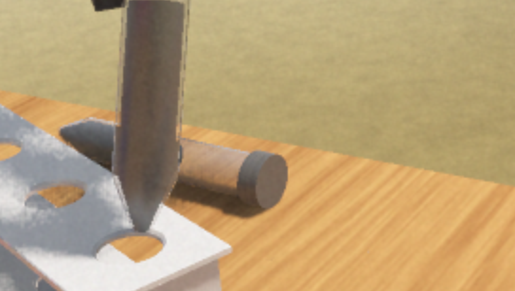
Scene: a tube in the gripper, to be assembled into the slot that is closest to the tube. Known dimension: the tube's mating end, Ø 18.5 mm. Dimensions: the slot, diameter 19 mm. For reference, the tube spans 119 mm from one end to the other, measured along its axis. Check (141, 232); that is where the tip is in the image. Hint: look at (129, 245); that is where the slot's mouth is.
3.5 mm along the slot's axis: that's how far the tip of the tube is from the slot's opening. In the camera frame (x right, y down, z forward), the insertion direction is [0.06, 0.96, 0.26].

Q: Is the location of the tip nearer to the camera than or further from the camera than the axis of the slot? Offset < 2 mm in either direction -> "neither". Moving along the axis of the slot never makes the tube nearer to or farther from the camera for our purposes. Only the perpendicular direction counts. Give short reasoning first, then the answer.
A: Tip at (141, 232), slot at (129, 245)
Gap along the axis ≈ 3.5 mm
Pushed straight in, it lands at (142, 243)
Its miss has a component of 0.0 px further from the camera
Scale that way ≈ 1.71 px/mm
Offset = 0.0 / 1.71 = 0.0 mm
So: neither

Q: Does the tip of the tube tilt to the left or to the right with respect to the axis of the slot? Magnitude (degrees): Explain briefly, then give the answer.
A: Tip at (141, 232)
50 mm back along its center line: (152, 59)
If it were straight, that would be at (121, 67)
The difference has a component of 32.8 px to the right
At about 3.7 px/mm, that's 32.8 / 3.7 = 8.9 mm
Its upper end leans asin(8.9 / 50) = 10° that way, so its tip points to the left
So: Left, 10°

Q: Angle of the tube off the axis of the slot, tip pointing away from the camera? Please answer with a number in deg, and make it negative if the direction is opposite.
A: -7

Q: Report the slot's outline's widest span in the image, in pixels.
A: 69 px

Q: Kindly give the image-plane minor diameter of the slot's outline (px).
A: 32 px

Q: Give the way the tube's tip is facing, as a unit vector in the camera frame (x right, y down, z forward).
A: [-0.08, 0.99, 0.11]

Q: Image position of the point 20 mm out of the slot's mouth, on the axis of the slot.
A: (121, 181)

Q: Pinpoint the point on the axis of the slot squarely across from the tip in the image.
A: (127, 234)
